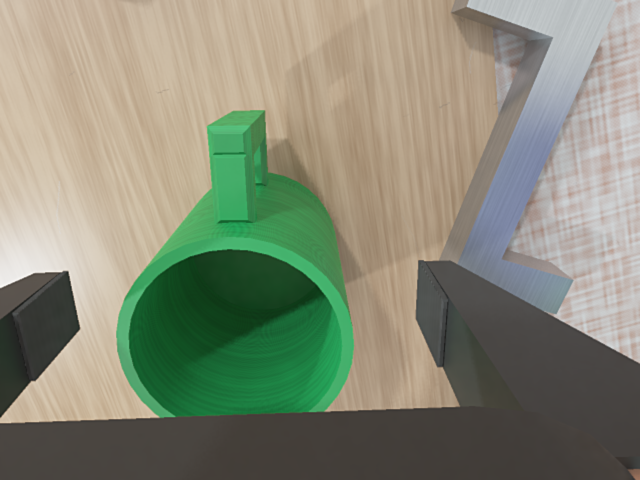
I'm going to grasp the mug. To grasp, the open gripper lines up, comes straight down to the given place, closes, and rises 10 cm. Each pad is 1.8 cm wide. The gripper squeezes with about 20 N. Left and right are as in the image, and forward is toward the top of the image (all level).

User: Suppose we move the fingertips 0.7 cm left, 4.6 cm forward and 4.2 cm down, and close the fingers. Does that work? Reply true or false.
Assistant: true
